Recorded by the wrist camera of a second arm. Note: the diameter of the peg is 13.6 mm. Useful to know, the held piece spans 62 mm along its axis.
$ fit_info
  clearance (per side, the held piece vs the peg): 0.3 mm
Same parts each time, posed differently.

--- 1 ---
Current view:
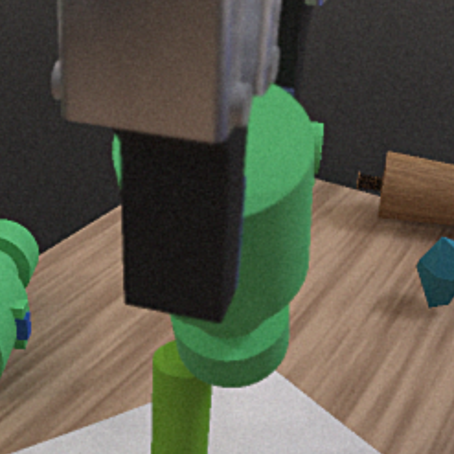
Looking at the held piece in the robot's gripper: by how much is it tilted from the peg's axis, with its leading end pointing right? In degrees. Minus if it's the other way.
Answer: +6

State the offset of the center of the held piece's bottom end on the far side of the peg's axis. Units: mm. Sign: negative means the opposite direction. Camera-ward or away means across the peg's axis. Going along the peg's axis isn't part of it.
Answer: -2.2

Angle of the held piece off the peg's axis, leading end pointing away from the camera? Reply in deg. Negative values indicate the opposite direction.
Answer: +26

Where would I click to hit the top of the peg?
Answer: (184, 351)

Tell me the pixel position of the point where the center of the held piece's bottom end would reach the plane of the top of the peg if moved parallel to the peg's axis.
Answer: (230, 360)

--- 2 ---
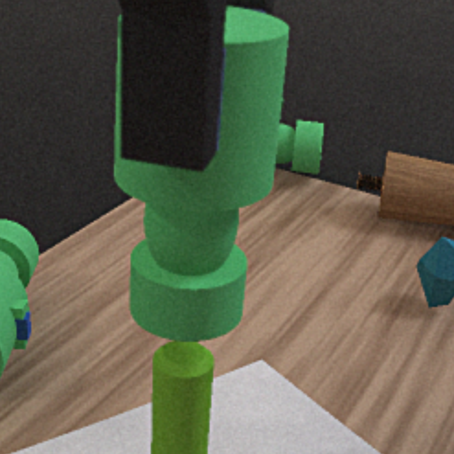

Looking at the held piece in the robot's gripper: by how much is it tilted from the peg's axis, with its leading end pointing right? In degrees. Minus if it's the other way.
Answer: 0

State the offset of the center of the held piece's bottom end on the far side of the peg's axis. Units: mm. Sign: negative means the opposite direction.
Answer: 0.0

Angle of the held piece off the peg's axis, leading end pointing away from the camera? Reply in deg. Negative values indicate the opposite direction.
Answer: 0

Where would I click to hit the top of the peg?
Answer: (184, 351)

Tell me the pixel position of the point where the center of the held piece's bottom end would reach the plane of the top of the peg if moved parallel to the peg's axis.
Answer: (184, 351)
